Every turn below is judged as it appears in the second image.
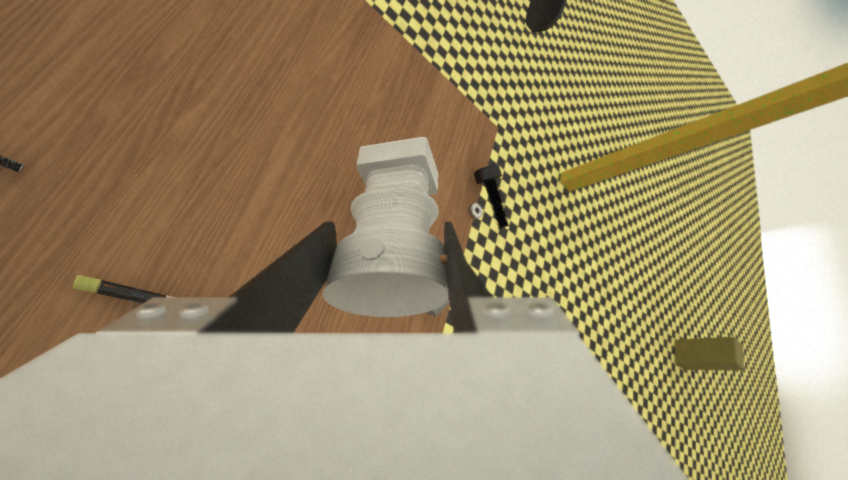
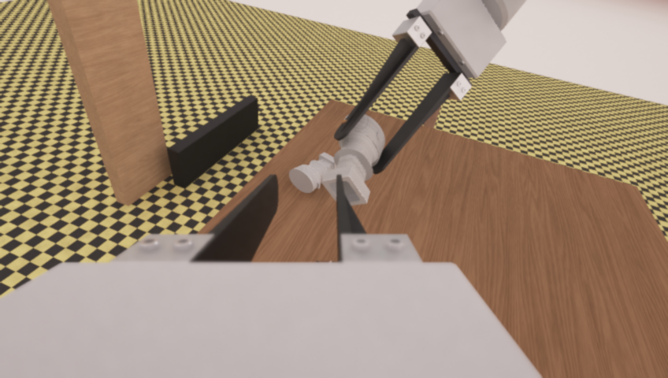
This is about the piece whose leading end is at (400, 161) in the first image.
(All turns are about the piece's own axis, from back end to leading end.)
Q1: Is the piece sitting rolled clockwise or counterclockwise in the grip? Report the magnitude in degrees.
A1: 14° clockwise
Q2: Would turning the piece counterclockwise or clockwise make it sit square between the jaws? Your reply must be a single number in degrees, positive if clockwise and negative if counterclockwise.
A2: -14
